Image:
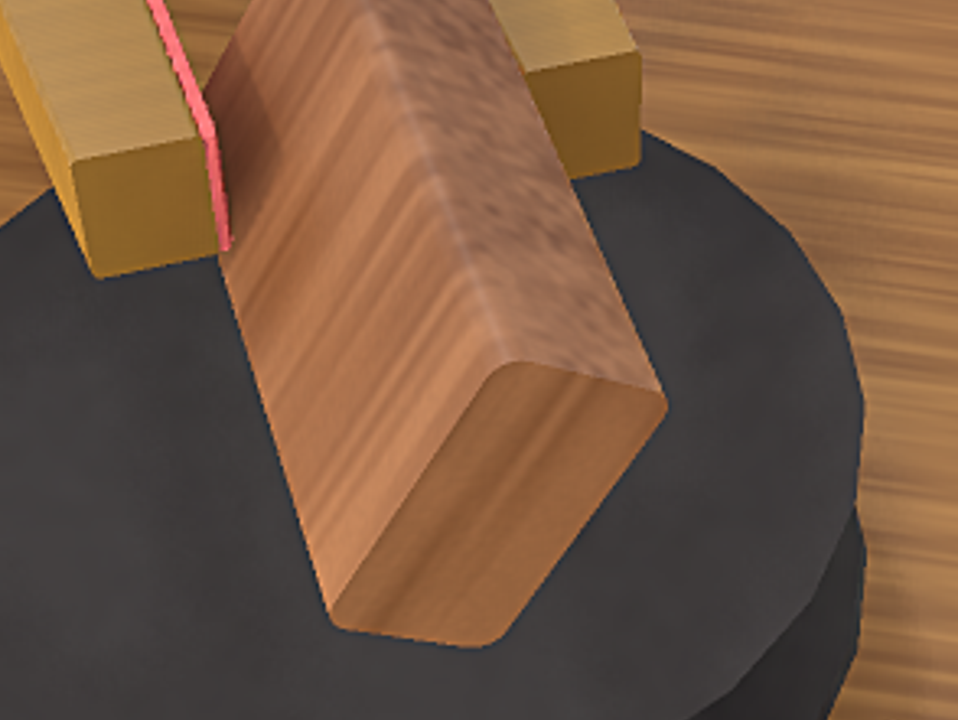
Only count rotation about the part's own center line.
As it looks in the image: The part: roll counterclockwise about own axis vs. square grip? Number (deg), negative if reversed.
-31
